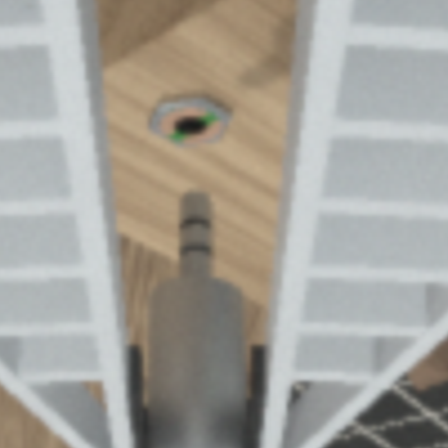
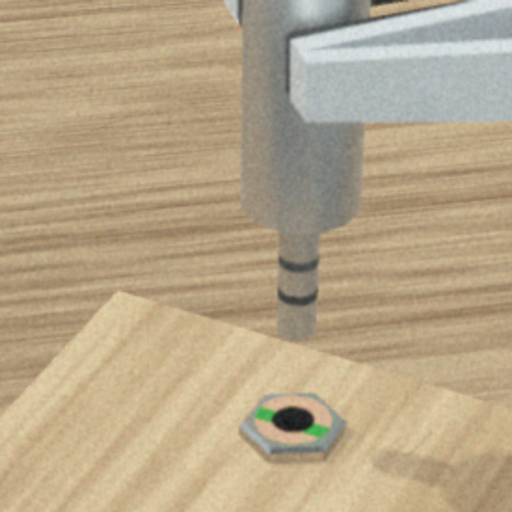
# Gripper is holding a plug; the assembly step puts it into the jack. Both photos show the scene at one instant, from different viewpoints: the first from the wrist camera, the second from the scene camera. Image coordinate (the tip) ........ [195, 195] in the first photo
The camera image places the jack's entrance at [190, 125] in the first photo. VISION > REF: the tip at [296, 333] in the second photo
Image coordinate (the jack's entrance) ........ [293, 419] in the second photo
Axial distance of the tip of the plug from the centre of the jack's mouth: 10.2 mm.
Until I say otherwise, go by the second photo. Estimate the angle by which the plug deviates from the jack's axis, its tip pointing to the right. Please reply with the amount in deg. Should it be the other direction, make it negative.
-1

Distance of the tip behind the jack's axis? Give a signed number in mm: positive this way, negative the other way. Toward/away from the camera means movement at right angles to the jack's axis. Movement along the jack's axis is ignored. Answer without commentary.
-0.5

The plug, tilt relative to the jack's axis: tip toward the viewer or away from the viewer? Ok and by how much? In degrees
0°
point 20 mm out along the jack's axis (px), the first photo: [190, 267]
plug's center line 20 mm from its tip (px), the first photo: [196, 346]
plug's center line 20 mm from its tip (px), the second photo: [302, 139]
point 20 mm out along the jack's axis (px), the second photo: [295, 238]
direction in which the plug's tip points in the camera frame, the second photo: [-0.05, 0.76, 0.64]
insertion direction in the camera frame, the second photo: [-0.04, 0.76, 0.65]
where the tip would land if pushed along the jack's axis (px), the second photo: [295, 423]
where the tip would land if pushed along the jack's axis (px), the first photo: [195, 125]
